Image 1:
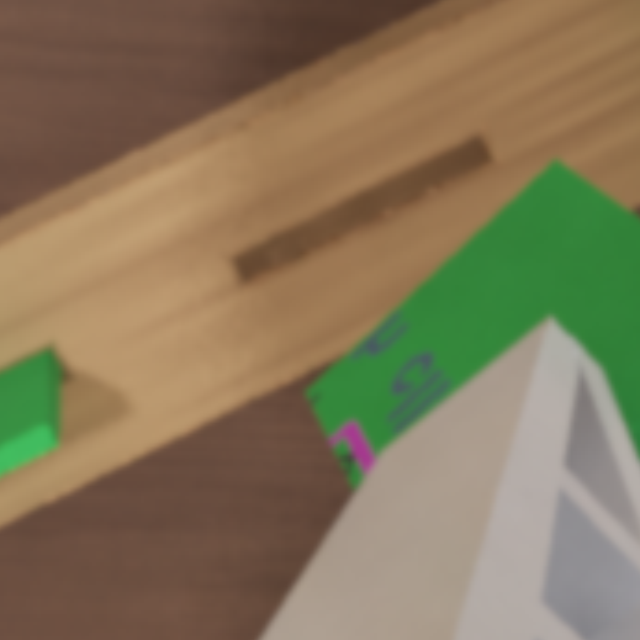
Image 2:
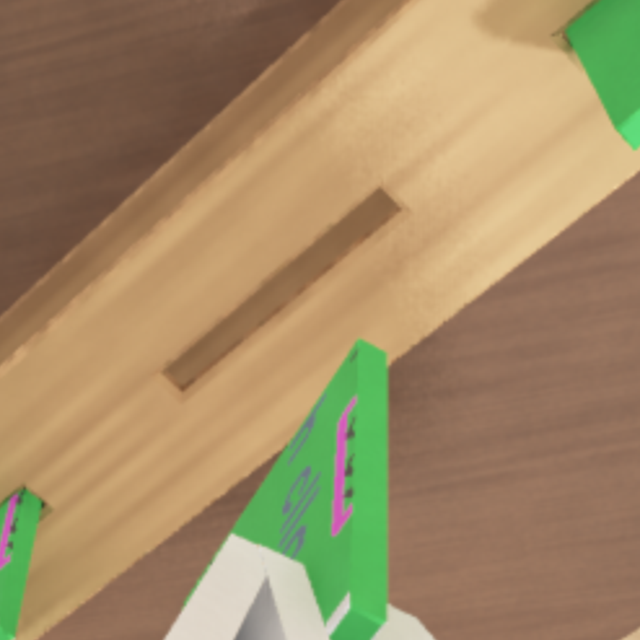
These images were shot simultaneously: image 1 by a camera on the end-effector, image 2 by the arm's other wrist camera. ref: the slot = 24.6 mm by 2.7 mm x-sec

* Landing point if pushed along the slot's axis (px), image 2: (276, 297)
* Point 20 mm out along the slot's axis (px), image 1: (412, 259)
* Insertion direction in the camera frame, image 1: [-0.17, -0.23, 0.96]

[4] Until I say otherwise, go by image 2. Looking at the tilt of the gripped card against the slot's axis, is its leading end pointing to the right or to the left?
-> Right

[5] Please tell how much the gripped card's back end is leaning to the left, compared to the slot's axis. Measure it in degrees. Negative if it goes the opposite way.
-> 4
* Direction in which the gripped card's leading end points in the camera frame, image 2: [0.17, -0.49, 0.86]
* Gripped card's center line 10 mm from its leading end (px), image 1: (479, 333)
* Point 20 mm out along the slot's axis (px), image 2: (279, 420)

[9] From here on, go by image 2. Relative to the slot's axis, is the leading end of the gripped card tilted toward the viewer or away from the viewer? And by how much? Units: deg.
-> Away, 4°
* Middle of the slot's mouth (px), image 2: (276, 297)
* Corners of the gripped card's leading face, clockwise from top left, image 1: (304, 390), (554, 156), (572, 177), (324, 409)
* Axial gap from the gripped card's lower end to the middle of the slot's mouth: 28 mm
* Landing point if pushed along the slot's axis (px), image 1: (364, 210)
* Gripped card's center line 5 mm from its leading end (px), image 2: (276, 518)
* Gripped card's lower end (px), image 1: (438, 284)
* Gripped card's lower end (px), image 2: (280, 482)

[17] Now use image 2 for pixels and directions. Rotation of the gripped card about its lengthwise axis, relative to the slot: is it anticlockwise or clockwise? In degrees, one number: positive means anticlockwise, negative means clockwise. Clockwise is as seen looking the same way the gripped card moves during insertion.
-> 18

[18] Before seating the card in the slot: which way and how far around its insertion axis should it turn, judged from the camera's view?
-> clockwise 18°
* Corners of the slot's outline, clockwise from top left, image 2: (159, 376), (380, 189), (403, 212), (181, 396)
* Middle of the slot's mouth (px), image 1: (364, 210)

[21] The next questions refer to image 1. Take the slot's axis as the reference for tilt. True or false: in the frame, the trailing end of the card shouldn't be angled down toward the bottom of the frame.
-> True

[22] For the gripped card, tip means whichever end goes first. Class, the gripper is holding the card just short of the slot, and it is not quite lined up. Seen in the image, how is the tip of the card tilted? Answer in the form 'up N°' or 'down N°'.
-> up 5°
